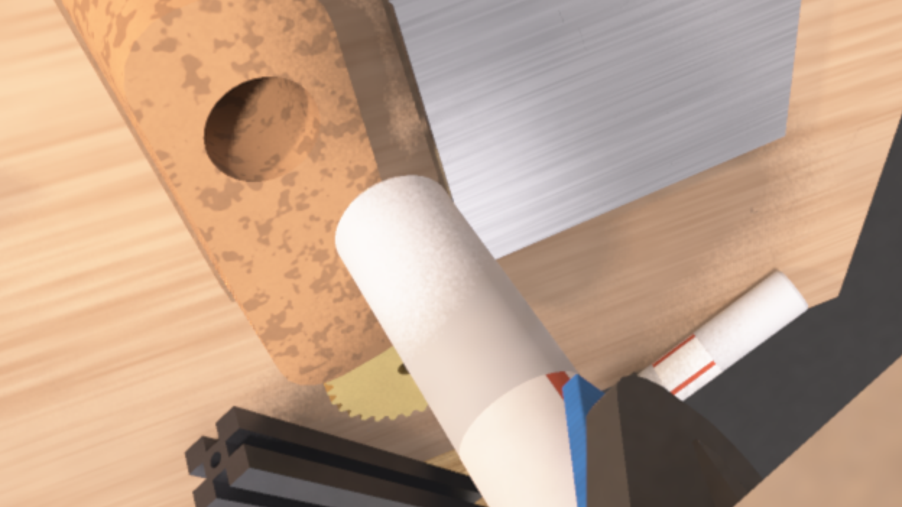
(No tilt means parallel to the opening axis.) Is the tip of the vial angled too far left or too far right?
Too far right

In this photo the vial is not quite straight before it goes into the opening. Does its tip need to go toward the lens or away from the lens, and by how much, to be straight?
Away from the lens, 3°

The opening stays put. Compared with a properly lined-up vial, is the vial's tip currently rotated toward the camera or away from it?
The tip is rotated 3° toward the camera.

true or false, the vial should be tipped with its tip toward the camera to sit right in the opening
false

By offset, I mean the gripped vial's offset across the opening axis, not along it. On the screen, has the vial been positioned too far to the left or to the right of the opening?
It has been positioned too far to the right.

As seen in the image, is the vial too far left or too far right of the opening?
Too far right
